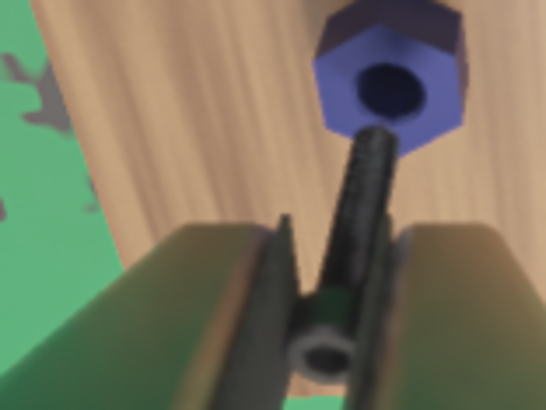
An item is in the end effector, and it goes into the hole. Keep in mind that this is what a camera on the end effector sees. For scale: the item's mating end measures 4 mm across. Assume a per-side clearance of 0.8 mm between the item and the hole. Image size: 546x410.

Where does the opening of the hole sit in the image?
[388, 94]
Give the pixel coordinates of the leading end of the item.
[377, 141]
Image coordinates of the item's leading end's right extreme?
[402, 147]
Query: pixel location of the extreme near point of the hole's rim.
[395, 67]
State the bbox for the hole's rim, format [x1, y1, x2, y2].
[355, 66, 422, 121]
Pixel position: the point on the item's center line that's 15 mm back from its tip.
[344, 286]
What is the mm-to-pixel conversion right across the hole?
12.1
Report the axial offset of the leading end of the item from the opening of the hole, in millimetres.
6.7
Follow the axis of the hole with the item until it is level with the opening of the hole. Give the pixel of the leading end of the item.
[388, 93]
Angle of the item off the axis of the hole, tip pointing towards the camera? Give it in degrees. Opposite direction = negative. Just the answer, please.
6
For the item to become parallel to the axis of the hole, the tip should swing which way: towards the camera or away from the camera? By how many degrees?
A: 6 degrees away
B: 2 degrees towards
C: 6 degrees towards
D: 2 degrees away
A
